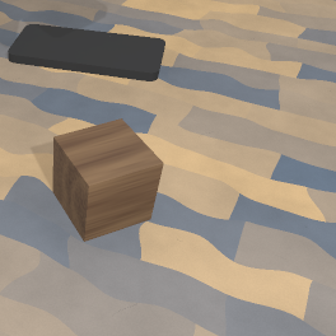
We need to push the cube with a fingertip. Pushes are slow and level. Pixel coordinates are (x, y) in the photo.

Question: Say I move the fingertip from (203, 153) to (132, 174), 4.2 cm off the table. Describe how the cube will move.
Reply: It slides, and turns clockwise by about 30° (seen from above).
